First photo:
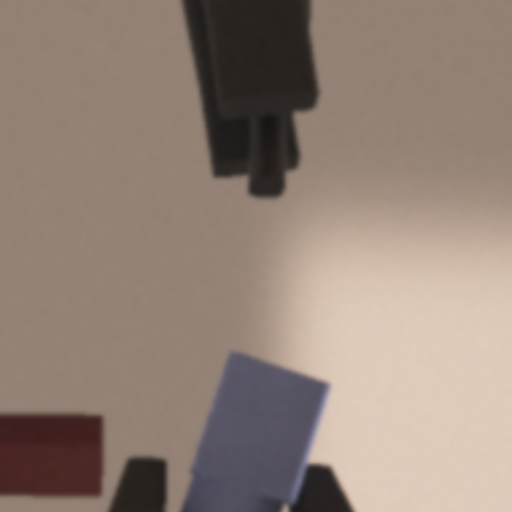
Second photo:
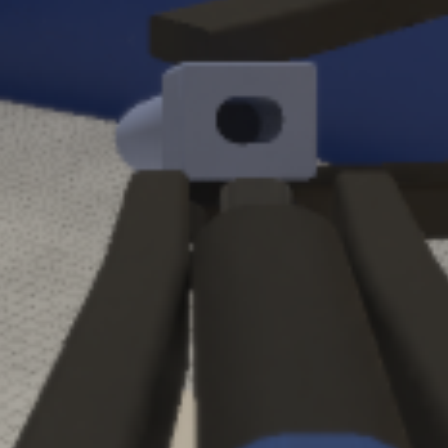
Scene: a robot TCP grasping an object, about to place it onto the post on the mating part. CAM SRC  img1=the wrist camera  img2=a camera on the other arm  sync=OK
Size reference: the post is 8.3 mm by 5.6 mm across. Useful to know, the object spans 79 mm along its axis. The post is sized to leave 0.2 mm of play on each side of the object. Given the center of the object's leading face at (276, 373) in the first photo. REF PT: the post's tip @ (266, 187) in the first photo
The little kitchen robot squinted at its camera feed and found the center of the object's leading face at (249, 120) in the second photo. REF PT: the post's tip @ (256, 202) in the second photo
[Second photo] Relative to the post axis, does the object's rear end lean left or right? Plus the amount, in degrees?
11° left

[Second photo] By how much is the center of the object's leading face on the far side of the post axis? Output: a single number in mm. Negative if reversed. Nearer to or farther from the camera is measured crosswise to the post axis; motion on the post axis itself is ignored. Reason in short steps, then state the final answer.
The second photo: leading end at (249, 120), post at (256, 202)
The first photo: leading end at (276, 373), post at (266, 187)
Let g be the gap along the axis, d the offset away from the second photo's camera, and s the offset to the right in the second photo
s ≈ 1.1 mm
In the second photo it looks 10.5 mm out along the axis: 0.29 g - 0.96 d + 0.01 s = 10.5
In the first photo it looks 27.1 mm out along the axis: 0.92 g - 0.12 d - 0.39 s = 27.1
Solving: g = 29.7 mm, d = -2.0 mm
So: -2.0

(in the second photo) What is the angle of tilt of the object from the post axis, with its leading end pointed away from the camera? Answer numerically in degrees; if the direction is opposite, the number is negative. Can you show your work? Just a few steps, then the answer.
Leading end at (249, 120)
50 mm back along its center line: (190, 132)
If it were straight, that would be at (234, 44)
The difference has a component of 75.0 px away from the camera
At about 6.12 px/mm, that's 75.0 / 6.12 = 12.3 mm
Its rear end leans asin(12.3 / 50) = 14° that way, so its leading end points towards the camera
So: -14
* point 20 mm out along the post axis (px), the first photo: (264, 311)
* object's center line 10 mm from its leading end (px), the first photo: (255, 437)
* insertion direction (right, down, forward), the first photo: [0.03, -0.97, 0.24]
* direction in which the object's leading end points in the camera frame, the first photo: [0.32, -0.94, 0.11]
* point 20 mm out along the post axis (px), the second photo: (247, 154)
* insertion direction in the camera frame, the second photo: [0.07, 0.18, -0.98]
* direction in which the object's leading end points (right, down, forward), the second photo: [0.21, -0.10, -0.97]
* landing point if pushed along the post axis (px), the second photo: (262, 184)
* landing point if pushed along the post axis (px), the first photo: (280, 186)
